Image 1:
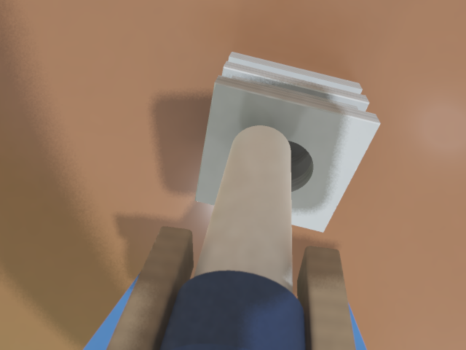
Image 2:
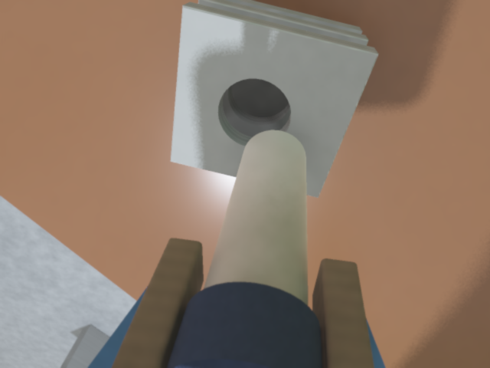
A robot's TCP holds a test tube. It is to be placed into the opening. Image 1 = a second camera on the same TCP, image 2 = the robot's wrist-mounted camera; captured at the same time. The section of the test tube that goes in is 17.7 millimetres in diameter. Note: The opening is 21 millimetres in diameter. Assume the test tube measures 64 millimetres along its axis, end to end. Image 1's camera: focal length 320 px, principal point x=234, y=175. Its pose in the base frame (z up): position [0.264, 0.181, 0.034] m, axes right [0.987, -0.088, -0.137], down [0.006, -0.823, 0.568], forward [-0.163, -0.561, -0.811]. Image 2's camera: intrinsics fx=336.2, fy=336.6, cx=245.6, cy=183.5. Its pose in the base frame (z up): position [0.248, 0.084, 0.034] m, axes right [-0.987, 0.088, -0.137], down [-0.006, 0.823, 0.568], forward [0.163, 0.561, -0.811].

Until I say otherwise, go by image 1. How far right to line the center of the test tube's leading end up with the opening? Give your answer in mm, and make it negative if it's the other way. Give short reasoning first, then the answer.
Tip at x=260, y=150, opening at x=280, y=168
Gap along the axis ≈ 6.1 mm
Pushed straight in, it lands at x=262, y=141
Its miss has a component of 20.9 px left
Scale that way ≈ 3.12 px/mm
Offset = 20.9 / 3.12 = 6.7 mm
=> 6.7
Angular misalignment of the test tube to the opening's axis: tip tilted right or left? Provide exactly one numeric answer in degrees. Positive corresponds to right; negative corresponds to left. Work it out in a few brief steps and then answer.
Tip at x=260, y=150
50 mm back along its center line: x=240, y=297
If it were straight, that would be at x=240, y=297
The difference has a component of 0.0 px right
At about 5.78 px/mm, that's 0.0 / 5.78 = 0.0 mm
Its rear end leans asin(0.0 / 50) = 0° that way
=> 0
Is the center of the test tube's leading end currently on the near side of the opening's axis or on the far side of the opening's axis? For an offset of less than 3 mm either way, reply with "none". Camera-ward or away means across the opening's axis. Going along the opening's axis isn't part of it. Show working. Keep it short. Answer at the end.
Image 1: tip at x=260, y=150, opening at x=280, y=168
Image 2: tip at x=274, y=156, opening at x=254, y=115
Let g be the gap along the axis, d the offset away from image 1's camera, and s the offset to the right in image 1
s ≈ -6.7 mm
In image 1 it looks -5.0 mm out along the axis: 0.55 g + 0.83 d + 0.05 s = -5.0
In image 2 it looks 9.5 mm out along the axis: 0.41 g - 0.88 d + 0.23 s = 9.5
Solving: g = 6.1 mm, d = -9.7 mm
=> Near side
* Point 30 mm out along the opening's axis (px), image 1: x=278, y=233
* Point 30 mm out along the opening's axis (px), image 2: x=237, y=172
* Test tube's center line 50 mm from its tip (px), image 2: x=253, y=310
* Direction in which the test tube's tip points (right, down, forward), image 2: [0.14, -0.57, 0.81]
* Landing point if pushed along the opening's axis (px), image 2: x=275, y=146
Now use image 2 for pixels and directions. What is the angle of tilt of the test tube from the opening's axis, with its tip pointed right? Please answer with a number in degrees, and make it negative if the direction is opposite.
0
